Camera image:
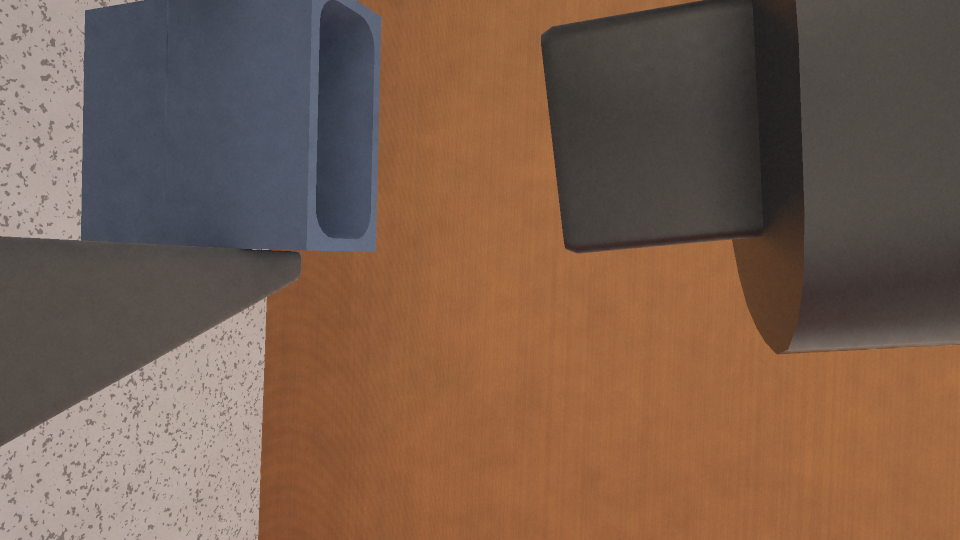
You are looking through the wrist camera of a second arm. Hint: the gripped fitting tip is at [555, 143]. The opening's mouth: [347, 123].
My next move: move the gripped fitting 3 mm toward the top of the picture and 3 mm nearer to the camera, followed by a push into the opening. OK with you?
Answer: No. Tilt the gripped fitting's rear end 4.8° toward the bottom of the picture and 10.3° nearer to the camera, pivoting on its tip. Roll it 14.3° clockwise, as seen from its rear end. Then make that move, and guide it straight in.

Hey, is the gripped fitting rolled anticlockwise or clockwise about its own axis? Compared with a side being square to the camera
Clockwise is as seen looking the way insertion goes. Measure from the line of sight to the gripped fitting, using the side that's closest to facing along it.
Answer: Anticlockwise

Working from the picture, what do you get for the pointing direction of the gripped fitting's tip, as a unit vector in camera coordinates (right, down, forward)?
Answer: [-0.97, 0.09, 0.23]

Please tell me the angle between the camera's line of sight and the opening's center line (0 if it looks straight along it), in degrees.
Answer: 56.8°

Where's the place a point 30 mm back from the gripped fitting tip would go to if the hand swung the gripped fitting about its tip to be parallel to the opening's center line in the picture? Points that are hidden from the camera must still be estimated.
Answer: [876, 130]

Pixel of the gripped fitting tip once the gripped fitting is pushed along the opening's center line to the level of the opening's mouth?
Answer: [363, 151]

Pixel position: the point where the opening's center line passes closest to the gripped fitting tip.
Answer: [546, 111]

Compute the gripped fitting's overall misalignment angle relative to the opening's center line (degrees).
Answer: 11.4°
